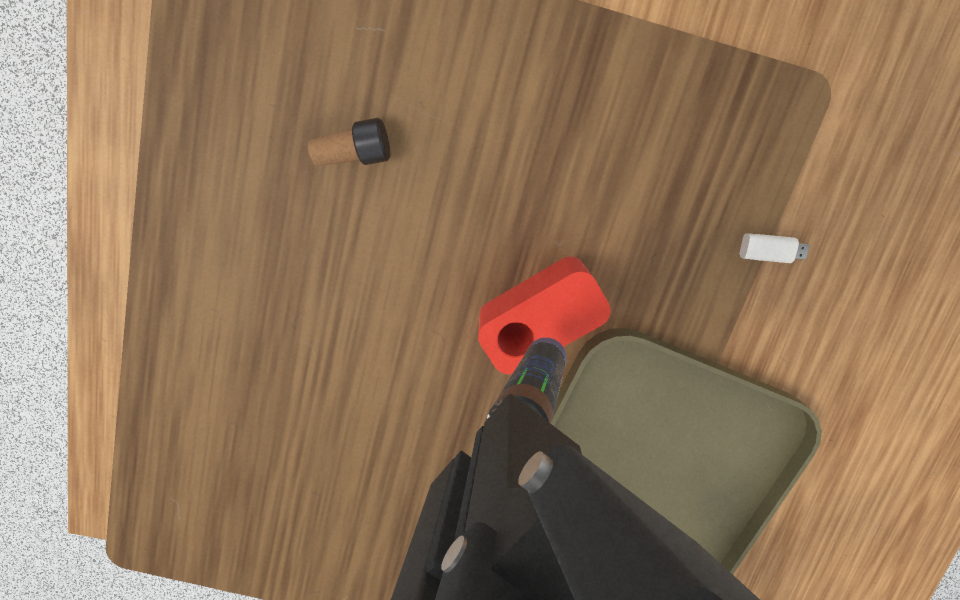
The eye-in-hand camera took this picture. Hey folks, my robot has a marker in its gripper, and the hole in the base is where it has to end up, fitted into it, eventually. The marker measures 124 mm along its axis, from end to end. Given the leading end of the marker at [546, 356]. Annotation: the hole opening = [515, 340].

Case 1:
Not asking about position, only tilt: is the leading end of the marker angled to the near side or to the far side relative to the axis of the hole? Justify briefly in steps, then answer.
Leading end at [546, 356]
50 mm back along its center line: [533, 387]
If it were straight, that would be at [561, 415]
The difference has a component of 30.2 px to the near side
At about 2.77 px/mm, that's 30.2 / 2.77 = 10.9 mm
Its rear end leans asin(10.9 / 50) = 13° that way, so its leading end points to the far side
Answer: Far side
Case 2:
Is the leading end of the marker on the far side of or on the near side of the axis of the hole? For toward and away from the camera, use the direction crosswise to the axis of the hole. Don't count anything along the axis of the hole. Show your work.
Leading end at [546, 356], hole at [515, 340]
Gap along the axis ≈ 29.1 mm
Pushed straight in, it lands at [540, 332]
Its miss has a component of 3.2 px to the near side
Scale that way ≈ 2.01 px/mm
Offset = 3.2 / 2.01 = 1.6 mm
Answer: Near side
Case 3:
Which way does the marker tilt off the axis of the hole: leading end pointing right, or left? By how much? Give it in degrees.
8° right
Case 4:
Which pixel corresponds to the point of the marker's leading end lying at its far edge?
[549, 373]
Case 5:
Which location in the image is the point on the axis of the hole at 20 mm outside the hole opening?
[518, 356]
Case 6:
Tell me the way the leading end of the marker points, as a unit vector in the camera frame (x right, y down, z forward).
[0.20, -0.10, 0.97]
